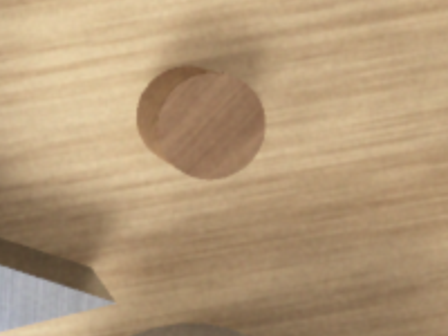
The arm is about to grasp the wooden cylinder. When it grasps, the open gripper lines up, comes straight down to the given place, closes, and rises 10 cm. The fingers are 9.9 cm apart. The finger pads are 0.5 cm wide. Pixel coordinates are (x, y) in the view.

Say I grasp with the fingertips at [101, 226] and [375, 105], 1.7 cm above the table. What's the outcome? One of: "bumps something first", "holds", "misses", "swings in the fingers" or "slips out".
slips out
